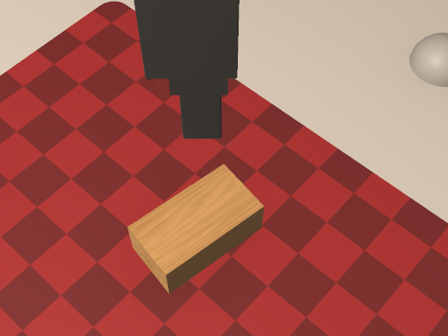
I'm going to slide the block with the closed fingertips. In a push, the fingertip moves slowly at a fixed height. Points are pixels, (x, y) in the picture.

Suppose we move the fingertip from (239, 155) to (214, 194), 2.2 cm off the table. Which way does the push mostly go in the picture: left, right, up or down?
down

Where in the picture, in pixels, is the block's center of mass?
(197, 227)

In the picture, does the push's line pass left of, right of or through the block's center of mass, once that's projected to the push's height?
Through it

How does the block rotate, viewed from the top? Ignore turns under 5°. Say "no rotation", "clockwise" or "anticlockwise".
no rotation
